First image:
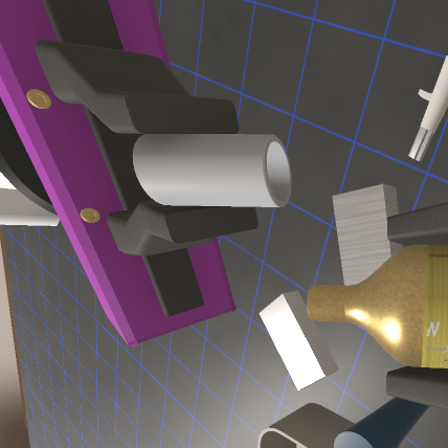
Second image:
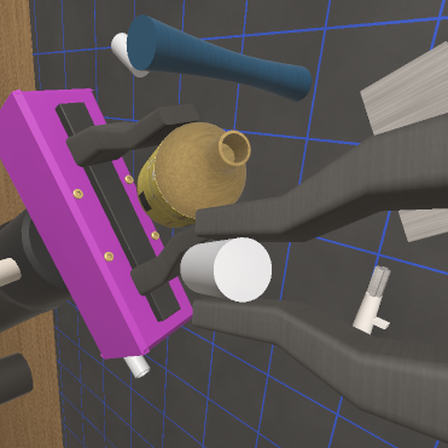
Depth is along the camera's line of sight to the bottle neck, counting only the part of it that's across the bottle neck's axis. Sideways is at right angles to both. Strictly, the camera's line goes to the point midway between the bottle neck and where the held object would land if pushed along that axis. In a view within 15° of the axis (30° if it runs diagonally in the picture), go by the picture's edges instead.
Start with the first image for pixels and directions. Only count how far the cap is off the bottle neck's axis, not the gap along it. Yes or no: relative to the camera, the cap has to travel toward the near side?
No
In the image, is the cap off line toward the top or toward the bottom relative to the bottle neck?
Toward the top
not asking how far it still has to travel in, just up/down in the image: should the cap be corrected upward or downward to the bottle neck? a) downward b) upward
a
